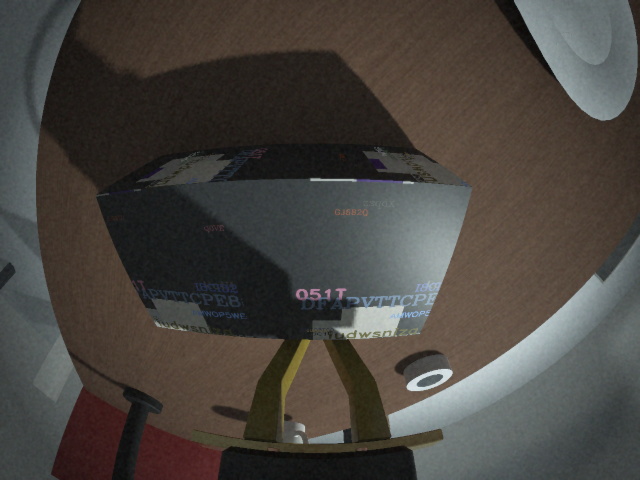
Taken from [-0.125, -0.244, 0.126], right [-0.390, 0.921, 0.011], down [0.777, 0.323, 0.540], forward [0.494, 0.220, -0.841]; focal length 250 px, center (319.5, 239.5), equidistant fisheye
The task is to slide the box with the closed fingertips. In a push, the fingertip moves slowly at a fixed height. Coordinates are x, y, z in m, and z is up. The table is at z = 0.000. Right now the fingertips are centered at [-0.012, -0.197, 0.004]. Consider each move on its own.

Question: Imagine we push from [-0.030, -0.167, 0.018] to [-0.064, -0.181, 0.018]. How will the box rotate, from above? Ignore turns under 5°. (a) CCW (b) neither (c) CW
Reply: a

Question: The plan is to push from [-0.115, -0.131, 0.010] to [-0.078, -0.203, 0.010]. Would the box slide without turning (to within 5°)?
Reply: Yes.

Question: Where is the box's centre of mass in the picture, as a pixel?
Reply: [277, 239]
